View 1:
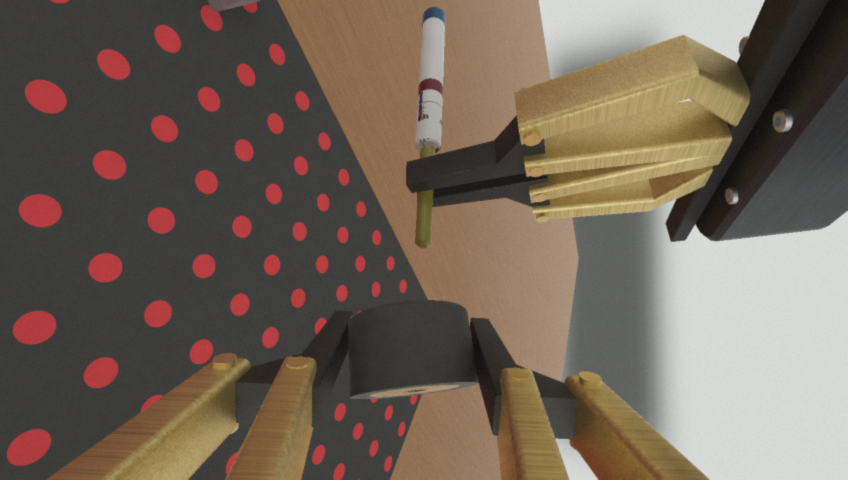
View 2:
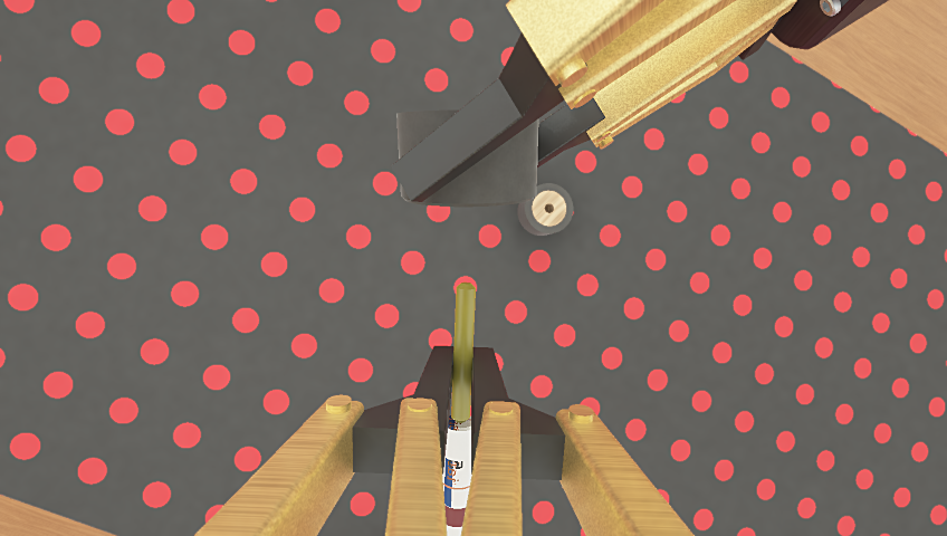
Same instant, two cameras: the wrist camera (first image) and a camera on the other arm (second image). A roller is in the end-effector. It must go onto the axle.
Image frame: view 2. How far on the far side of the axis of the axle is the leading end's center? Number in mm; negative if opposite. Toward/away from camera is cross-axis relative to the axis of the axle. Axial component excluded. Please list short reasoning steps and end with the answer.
View 2: leading end at (468, 197), axle at (466, 283)
View 1: leading end at (407, 316), axle at (422, 246)
Let g be the gap along the axis, d the offset away from view 2's camera, and s the offset to the right in view 2
s ≈ -0.3 mm
In view 2 it looks 22.4 mm out along the axis: 0.99 g + 0.17 d = 22.4
In view 1 it looks -3.4 mm across the axis (right is positive): -0.94 d - 0.33 s = -3.4
Solving: g = 22.0 mm, d = 3.7 mm
Answer: +3.7
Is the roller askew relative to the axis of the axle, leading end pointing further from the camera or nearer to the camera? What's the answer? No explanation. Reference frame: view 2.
Further
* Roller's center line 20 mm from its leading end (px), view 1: (414, 388)
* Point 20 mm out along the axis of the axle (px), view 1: (419, 309)
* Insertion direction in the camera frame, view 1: [0.04, -0.91, 0.41]
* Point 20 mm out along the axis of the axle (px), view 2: (469, 205)
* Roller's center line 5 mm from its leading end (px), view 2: (468, 177)
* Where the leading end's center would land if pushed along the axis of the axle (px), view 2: (465, 280)
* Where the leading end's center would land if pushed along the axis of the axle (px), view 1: (412, 247)
